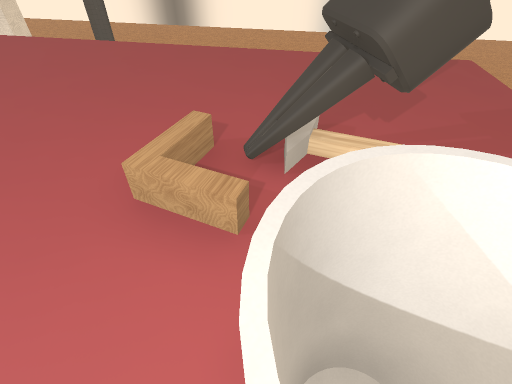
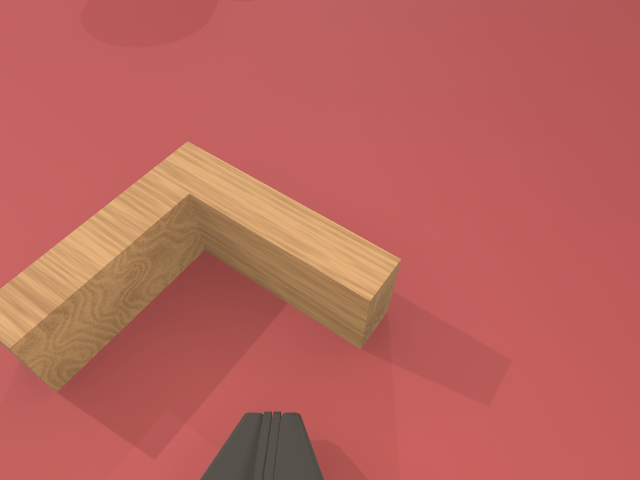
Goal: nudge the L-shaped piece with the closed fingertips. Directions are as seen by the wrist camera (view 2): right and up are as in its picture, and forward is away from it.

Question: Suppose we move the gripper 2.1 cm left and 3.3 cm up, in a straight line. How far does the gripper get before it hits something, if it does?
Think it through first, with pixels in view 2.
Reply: Path of the gripper's tip: (272, 421) to (196, 303)
Height above the table: 0.6 cm to 2.6 cm
Nothing is in the way.
Answer: All the way

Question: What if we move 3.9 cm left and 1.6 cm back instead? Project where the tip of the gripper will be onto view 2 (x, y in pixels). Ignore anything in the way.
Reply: (111, 443)

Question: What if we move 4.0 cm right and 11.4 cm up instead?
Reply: (416, 13)

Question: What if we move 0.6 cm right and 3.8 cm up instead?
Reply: (293, 285)
